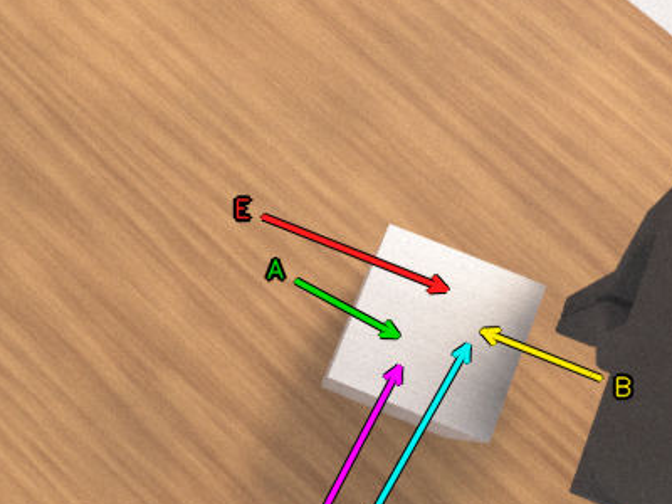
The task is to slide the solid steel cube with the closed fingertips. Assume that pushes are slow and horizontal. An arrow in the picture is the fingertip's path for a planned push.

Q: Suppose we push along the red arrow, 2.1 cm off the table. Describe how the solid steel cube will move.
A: It slides, and turns clockwise by about 30° (seen from above).
